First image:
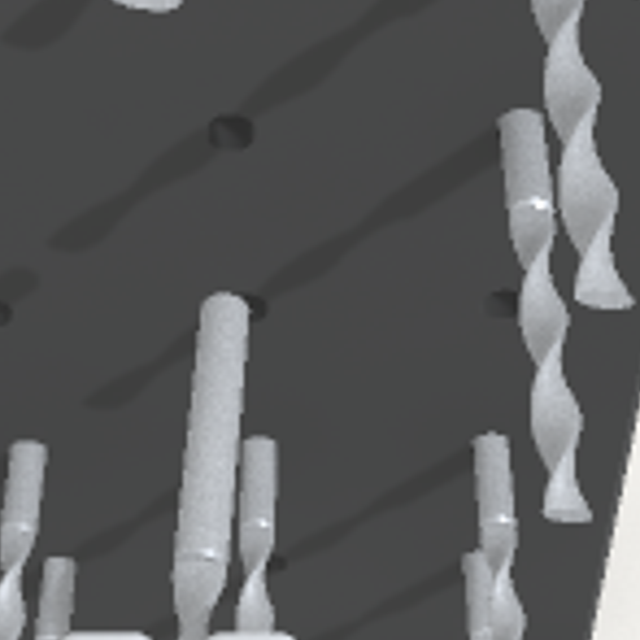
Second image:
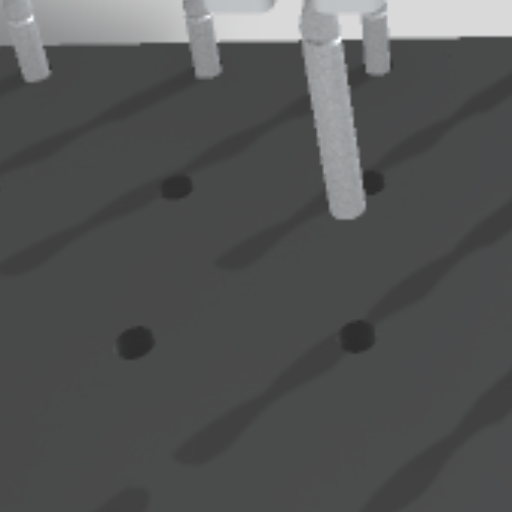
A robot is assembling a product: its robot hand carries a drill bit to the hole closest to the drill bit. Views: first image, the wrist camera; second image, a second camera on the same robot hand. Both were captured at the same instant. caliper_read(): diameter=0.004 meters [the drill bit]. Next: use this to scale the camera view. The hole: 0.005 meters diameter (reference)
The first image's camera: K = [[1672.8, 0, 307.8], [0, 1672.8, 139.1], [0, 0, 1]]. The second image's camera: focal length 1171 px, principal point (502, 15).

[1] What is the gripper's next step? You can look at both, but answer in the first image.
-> Swing the drill bit's back end 3 degrees to the right, pivoting on its leading end. Move the drill bit 1.0 mm away from the viewer. Then push it straight in.
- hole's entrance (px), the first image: (230, 133)
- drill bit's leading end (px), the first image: (225, 305)
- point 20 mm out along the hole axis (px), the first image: (223, 303)
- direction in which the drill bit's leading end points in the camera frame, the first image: [0.04, -0.73, 0.69]
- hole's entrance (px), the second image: (357, 336)
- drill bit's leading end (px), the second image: (348, 209)
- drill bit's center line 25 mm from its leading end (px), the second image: (320, 32)
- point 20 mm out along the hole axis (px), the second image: (345, 221)
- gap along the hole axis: 20.9 mm
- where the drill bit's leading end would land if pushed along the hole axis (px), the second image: (360, 330)
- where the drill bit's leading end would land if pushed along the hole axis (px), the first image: (233, 126)
